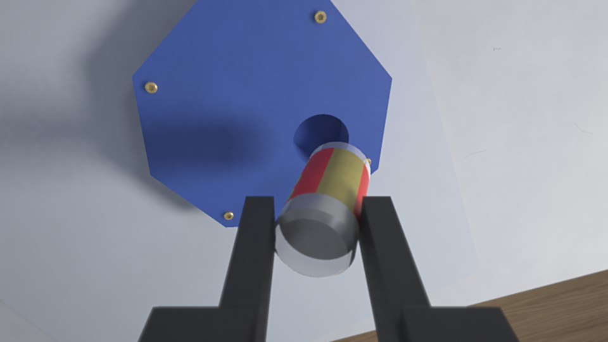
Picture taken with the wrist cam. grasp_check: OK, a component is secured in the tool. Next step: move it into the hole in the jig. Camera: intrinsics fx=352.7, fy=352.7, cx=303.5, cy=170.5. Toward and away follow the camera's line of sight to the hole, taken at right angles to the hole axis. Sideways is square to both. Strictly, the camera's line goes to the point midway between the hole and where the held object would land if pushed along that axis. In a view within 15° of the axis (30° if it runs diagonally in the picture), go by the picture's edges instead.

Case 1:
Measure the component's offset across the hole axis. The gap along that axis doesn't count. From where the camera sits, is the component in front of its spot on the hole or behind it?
behind

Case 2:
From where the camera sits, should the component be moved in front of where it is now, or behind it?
in front

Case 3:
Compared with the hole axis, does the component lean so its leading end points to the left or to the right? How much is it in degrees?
Right, 20°

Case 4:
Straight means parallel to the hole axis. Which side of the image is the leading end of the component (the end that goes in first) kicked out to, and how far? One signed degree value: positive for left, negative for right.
-20°

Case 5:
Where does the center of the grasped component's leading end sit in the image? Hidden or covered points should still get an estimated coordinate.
(339,168)

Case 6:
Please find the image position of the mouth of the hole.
(321,141)

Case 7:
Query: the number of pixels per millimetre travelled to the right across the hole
2.2

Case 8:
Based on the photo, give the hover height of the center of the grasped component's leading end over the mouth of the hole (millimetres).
23.7 mm
